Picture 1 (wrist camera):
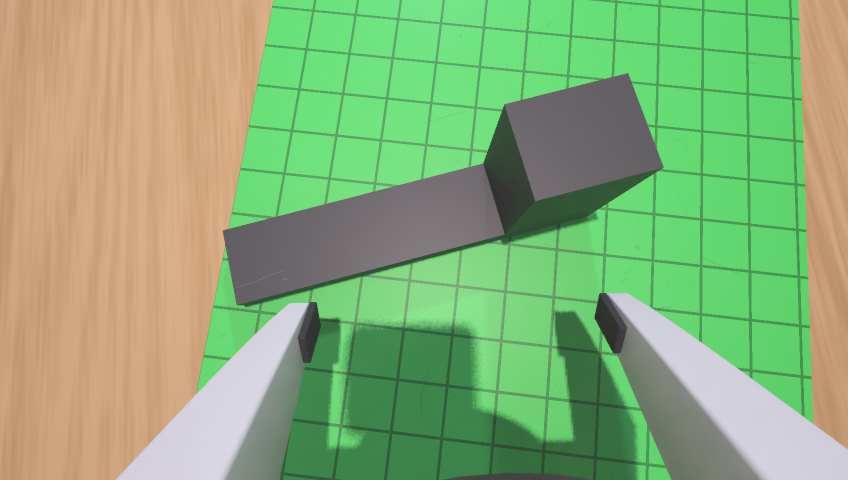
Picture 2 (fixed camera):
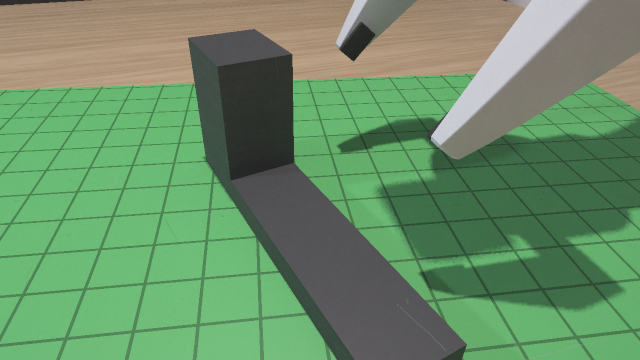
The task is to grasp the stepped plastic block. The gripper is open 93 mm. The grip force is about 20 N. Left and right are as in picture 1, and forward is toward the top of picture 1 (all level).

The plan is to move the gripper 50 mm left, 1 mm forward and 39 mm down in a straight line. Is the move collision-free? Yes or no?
Yes
